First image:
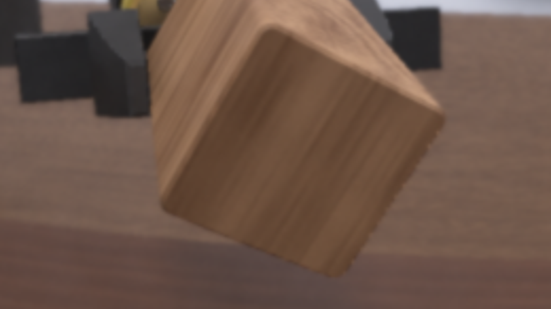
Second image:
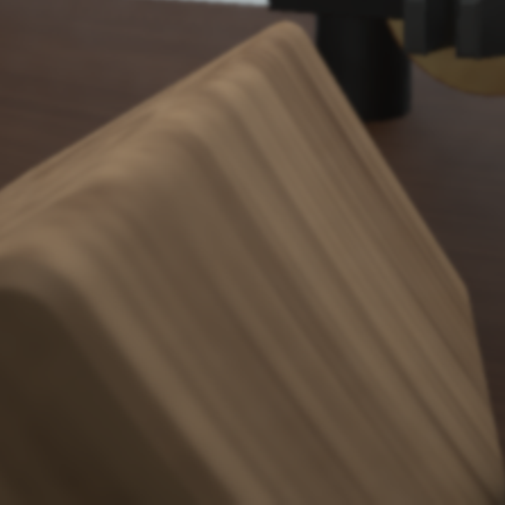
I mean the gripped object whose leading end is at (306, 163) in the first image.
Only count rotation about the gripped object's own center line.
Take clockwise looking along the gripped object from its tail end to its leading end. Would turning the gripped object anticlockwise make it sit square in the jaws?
no
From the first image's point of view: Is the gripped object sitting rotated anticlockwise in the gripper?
no
